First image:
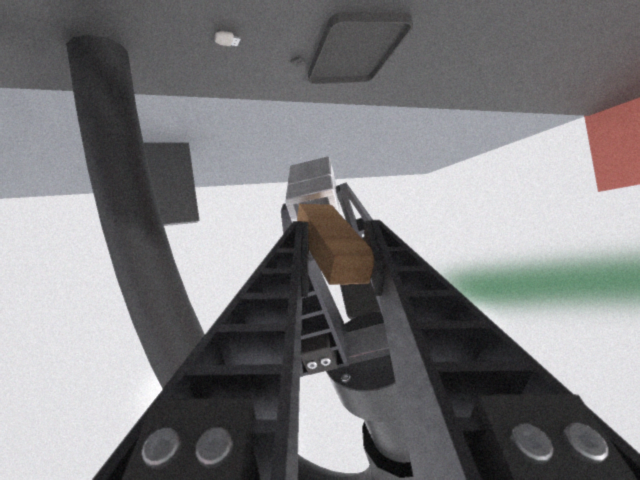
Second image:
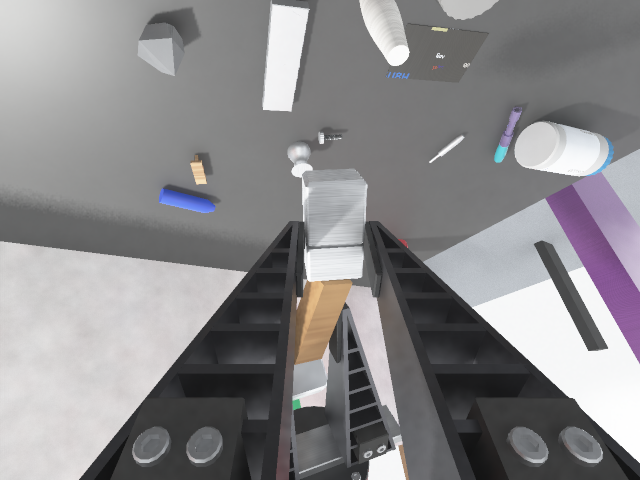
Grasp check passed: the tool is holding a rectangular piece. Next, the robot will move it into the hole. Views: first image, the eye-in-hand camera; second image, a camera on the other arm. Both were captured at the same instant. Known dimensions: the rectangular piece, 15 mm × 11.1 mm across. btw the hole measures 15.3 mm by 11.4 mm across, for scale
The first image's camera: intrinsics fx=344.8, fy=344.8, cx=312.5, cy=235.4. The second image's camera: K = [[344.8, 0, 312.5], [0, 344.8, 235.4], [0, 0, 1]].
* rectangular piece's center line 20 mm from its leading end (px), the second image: (318, 311)
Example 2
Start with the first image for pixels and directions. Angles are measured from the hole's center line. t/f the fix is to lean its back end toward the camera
false
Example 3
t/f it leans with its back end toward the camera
true
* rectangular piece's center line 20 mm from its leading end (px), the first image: (328, 236)
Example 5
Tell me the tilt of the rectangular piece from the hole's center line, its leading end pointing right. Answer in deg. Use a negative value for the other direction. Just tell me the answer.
-17
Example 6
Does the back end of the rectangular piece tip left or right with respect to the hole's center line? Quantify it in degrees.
17 degrees right
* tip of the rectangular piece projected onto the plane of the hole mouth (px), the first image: (313, 211)
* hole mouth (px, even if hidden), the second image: (332, 268)
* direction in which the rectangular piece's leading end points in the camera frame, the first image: [-0.29, -0.46, 0.84]
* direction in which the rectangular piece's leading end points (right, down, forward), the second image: [0.29, -0.87, -0.40]
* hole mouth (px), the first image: (313, 211)
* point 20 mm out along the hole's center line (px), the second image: (331, 307)
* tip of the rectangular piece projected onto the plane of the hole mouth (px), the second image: (332, 268)
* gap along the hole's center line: 2.9 mm
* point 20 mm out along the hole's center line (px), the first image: (313, 236)
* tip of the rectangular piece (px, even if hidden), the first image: (313, 215)
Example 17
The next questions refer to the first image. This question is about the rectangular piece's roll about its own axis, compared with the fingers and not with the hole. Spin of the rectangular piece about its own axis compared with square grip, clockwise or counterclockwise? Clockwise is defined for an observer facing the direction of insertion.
clockwise
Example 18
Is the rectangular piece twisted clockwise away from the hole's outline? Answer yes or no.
Yes
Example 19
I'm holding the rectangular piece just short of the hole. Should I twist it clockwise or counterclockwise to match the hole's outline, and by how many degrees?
Counterclockwise, 24 degrees.
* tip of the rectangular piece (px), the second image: (332, 274)
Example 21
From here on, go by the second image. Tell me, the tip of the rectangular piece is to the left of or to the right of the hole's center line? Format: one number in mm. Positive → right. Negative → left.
+0.2
